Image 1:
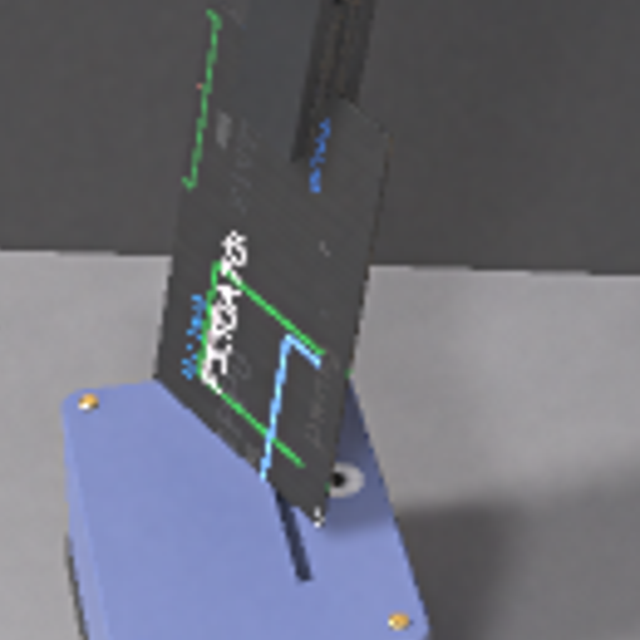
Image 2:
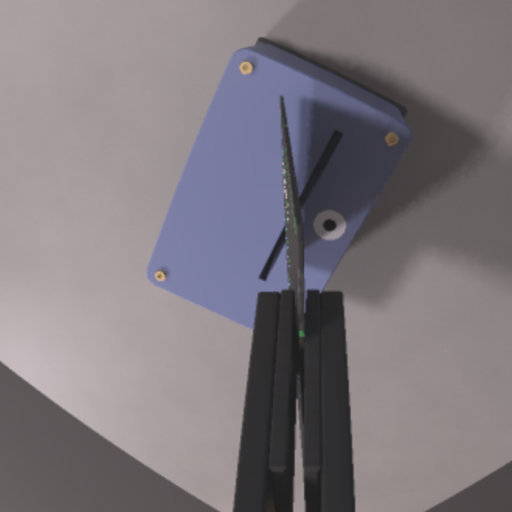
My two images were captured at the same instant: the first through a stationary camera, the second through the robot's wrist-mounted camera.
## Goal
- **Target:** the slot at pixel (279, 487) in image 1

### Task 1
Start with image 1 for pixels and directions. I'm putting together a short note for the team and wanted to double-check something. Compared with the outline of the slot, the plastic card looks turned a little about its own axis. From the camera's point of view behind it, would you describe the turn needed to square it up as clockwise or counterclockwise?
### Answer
Clockwise
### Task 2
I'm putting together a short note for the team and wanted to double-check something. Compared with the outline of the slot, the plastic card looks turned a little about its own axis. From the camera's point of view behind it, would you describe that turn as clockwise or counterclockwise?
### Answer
Counterclockwise
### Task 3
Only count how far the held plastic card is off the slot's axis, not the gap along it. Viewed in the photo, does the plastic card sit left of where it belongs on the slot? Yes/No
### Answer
Yes
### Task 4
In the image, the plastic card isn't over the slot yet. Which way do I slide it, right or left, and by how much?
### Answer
Right, 8.2 mm
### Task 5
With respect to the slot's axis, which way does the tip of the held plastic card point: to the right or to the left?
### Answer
left
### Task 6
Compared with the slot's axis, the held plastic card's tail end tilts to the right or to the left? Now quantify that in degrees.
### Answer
right, 9°
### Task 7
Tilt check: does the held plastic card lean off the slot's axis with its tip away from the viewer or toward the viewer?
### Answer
toward
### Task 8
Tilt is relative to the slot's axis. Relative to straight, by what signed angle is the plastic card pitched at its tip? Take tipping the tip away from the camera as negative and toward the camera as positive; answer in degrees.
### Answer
+2°
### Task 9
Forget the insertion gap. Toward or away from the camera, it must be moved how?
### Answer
Toward the camera
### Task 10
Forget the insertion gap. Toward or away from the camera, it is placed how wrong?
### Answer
Too far away from the camera
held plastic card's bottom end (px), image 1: [235, 451]
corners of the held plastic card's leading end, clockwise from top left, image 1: [157, 382], [160, 381], [318, 524], [314, 525]
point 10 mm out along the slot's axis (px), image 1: [278, 446]
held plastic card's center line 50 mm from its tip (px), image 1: [271, 231]
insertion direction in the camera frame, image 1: [0.01, 0.86, 0.51]
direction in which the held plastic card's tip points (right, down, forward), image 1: [-0.15, 0.87, 0.46]
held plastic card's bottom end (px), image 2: [284, 184]
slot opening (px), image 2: [297, 209]
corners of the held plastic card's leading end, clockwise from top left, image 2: [280, 100], [283, 100], [289, 259], [286, 259]
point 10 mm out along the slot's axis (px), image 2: [294, 221]
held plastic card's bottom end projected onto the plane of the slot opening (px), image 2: [286, 180]
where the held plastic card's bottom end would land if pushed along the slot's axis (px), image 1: [236, 469]
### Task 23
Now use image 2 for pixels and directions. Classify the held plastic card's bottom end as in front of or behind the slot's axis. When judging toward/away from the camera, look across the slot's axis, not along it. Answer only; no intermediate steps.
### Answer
in front
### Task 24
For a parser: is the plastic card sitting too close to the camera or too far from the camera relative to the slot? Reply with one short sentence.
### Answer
It is too close to the camera.
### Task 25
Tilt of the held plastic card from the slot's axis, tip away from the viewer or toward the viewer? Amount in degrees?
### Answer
0°
